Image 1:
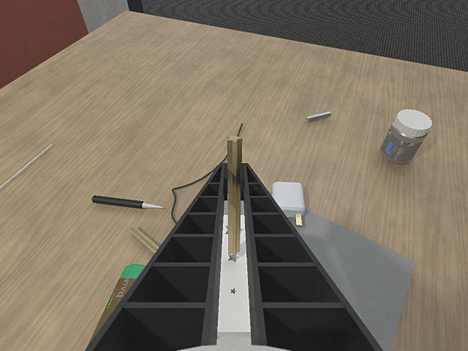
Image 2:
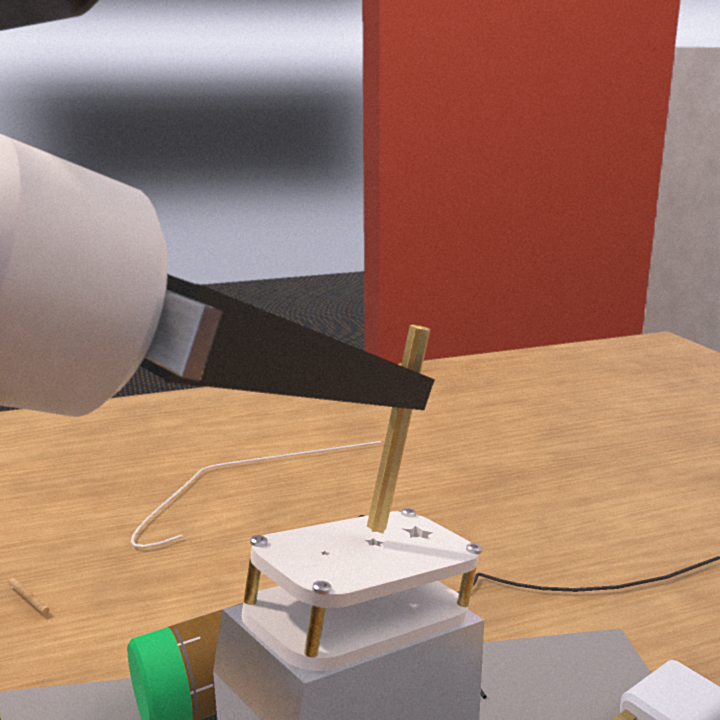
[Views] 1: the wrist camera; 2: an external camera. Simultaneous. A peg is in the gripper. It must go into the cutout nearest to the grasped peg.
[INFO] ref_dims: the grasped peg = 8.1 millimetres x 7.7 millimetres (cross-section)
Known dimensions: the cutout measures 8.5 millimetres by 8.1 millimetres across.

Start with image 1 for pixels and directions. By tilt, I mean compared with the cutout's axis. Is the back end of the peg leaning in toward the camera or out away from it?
away
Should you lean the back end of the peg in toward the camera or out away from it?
toward
